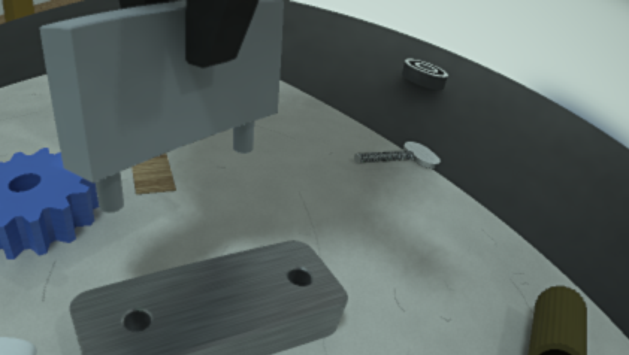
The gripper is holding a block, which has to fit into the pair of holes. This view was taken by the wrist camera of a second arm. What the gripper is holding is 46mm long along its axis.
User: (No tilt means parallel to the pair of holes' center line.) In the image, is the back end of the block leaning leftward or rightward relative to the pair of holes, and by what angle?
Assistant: Leftward, 2.4°
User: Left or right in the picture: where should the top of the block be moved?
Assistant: Right
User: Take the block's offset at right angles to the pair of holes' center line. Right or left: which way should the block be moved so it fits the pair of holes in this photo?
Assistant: right
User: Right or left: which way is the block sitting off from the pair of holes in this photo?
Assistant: left
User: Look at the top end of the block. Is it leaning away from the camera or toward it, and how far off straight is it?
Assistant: Away from the camera, 5.0 degrees
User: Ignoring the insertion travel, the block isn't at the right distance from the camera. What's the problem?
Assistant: It's too far from the camera.
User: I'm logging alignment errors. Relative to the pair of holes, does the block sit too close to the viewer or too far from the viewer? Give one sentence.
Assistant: It sits too far from the viewer.
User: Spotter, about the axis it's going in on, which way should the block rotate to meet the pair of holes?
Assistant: Clockwise
